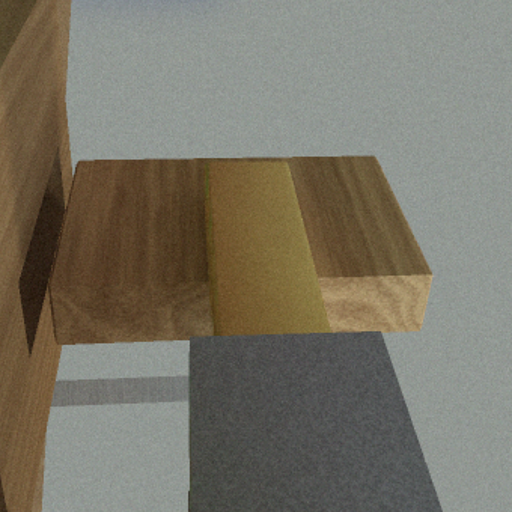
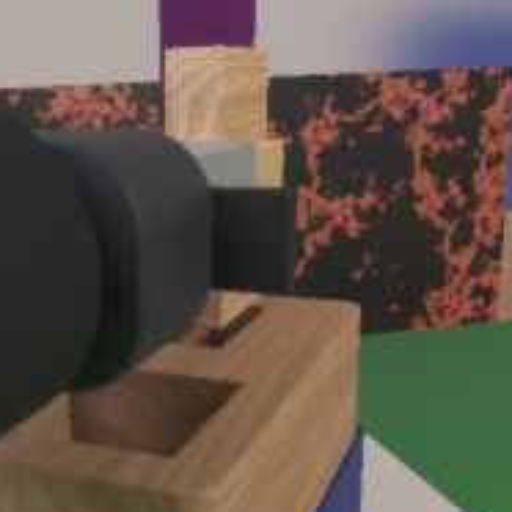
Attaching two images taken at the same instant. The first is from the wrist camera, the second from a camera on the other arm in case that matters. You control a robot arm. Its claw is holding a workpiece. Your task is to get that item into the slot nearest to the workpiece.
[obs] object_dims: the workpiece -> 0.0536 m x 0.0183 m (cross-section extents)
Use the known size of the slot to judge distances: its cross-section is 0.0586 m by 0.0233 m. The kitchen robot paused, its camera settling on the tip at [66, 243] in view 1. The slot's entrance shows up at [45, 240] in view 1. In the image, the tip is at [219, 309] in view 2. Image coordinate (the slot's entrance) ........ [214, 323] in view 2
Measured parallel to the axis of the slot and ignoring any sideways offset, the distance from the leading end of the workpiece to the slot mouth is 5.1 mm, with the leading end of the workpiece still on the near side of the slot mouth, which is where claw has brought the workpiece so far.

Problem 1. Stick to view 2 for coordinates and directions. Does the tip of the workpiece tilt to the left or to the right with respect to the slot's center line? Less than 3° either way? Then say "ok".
ok
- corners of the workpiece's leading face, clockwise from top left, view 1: [76, 163], [80, 210], [54, 340], [47, 286]
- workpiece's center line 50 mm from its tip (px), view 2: [219, 169]
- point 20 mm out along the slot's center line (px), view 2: [214, 268]
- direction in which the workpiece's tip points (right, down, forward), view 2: [0.05, 0.97, 0.24]
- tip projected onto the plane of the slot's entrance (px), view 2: [219, 323]
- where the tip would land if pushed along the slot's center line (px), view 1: [46, 243]
